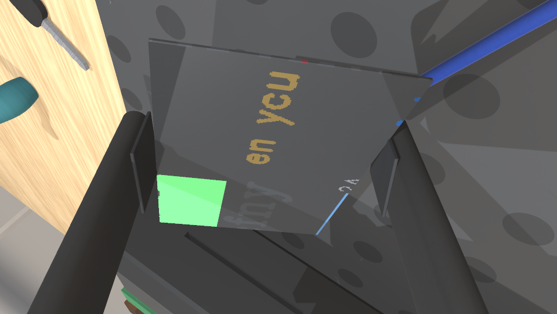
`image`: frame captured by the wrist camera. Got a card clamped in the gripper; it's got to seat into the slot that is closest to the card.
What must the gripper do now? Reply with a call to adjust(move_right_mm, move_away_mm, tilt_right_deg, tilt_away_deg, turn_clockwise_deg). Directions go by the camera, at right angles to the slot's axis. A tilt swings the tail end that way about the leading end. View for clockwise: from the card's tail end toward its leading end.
adjust(0.0, -4.9, -7, 5, 34)
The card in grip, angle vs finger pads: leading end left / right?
left
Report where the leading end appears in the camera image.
[240, 227]
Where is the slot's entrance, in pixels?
[241, 272]
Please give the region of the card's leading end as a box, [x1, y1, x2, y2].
[164, 220, 313, 234]
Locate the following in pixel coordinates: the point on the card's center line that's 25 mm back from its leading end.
[251, 197]
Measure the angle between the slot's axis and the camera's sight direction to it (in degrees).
20.9
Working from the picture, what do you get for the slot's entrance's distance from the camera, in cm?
18.7 cm
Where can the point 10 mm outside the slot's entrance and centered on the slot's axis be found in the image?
[241, 262]
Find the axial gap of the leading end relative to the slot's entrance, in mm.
29
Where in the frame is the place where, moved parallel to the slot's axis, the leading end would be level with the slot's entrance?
[241, 260]
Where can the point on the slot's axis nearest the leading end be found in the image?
[241, 240]
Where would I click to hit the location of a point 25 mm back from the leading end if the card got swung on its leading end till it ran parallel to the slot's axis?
[240, 190]
